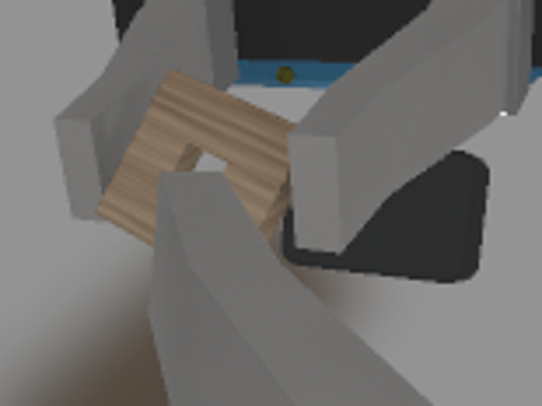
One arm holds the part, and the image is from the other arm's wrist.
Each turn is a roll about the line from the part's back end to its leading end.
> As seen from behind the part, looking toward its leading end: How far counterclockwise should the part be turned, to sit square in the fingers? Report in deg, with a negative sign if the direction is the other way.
-20

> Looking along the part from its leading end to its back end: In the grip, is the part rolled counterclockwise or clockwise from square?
Clockwise

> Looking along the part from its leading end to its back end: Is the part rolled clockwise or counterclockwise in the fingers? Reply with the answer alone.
Clockwise

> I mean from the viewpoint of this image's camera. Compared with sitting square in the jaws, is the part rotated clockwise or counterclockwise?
Clockwise

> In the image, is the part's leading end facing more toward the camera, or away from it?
Toward
